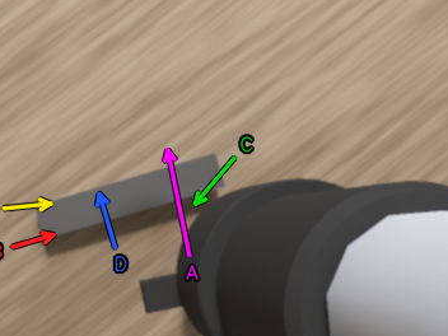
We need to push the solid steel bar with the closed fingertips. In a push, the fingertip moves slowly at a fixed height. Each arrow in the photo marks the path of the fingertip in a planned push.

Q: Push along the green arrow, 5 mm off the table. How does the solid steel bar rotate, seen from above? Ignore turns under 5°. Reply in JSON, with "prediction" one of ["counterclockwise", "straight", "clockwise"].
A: {"prediction": "clockwise"}
